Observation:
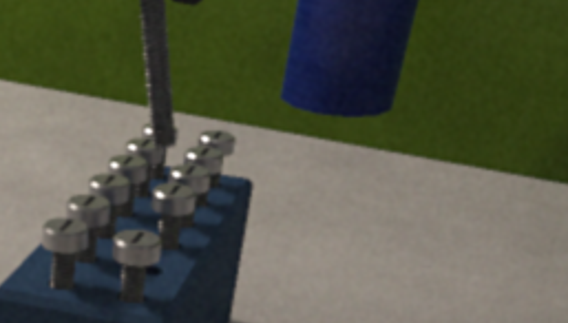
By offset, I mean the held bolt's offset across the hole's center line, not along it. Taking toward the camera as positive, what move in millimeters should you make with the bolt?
3.4 mm
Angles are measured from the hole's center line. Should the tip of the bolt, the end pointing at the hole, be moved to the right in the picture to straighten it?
No
